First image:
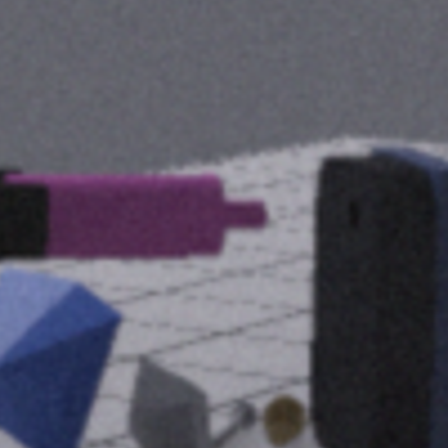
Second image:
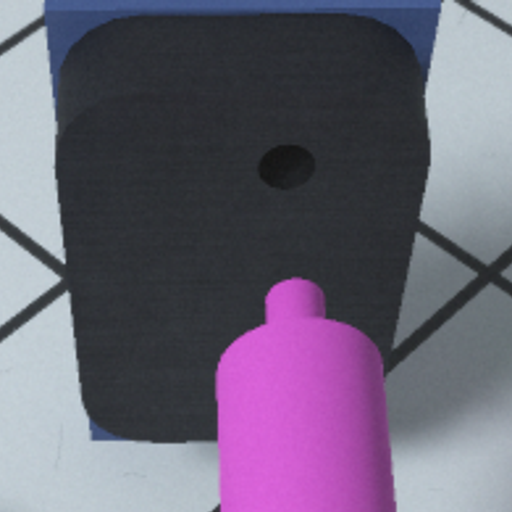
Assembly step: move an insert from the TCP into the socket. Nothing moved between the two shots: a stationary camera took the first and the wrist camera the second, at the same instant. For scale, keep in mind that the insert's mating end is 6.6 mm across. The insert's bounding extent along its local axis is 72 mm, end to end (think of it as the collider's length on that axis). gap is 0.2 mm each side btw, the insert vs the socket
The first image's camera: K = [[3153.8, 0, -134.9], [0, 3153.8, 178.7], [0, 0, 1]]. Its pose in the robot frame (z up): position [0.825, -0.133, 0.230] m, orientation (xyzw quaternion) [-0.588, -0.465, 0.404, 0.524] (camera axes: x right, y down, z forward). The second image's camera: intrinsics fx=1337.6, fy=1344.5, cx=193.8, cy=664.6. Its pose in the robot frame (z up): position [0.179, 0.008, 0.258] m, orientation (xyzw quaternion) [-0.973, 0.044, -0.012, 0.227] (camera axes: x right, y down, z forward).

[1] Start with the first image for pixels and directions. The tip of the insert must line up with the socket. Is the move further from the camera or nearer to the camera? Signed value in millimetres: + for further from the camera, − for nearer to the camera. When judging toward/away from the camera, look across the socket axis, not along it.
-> 0
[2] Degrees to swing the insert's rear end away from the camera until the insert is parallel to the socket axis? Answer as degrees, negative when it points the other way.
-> 0.0
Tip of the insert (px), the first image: [263, 215]
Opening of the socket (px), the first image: [353, 214]
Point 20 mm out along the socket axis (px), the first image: [263, 215]
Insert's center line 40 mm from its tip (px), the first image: [80, 217]
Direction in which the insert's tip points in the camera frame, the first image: [0.99, -0.01, 0.16]
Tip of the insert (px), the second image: [294, 298]
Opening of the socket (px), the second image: [286, 167]
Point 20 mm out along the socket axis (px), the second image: [294, 298]
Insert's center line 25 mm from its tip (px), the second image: [306, 485]
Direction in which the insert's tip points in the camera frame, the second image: [-0.01, -0.90, 0.44]
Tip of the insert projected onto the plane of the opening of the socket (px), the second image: [286, 167]
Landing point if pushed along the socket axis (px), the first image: [353, 214]
